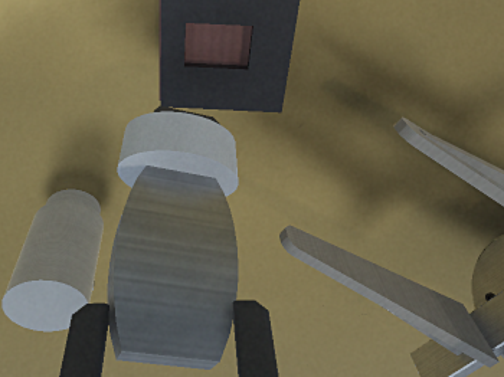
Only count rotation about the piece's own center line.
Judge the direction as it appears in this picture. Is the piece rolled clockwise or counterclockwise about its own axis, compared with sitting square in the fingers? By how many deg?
clockwise, 16 degrees
